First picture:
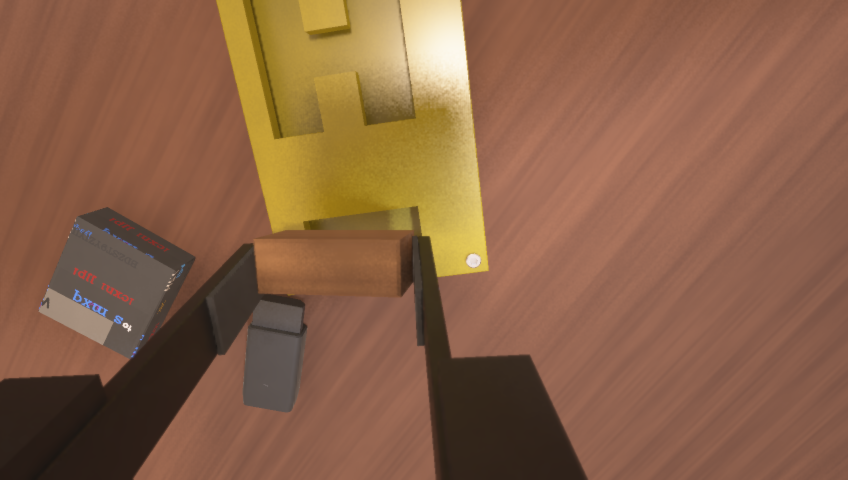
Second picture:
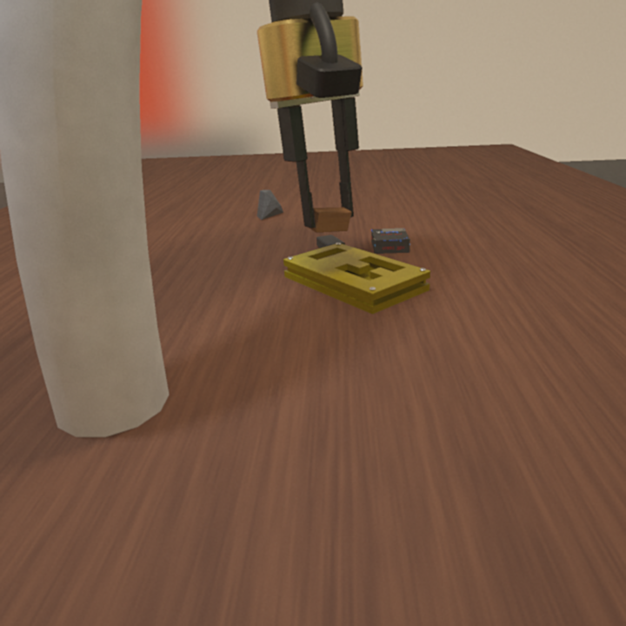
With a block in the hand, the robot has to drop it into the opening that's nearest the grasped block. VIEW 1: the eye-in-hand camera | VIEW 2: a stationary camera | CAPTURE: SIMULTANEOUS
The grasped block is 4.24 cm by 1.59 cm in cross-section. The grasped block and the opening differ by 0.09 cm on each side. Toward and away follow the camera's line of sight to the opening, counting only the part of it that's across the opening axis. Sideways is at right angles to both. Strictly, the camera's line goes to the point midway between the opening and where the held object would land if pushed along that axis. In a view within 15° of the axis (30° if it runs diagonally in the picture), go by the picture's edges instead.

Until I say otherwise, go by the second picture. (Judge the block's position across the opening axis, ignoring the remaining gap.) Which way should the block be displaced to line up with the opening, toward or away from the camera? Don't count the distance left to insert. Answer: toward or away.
away
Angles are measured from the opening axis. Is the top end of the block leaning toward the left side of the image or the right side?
Right side
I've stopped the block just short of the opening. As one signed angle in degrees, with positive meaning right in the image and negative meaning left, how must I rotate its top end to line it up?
-11°
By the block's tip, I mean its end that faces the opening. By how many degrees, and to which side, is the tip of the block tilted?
11° to the left
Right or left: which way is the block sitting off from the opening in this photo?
right
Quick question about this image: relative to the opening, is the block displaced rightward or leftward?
It's displaced rightward.
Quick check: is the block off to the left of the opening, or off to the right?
It's off to the right.
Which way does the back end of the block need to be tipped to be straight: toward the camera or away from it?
The back end needs to be tipped away from the camera.
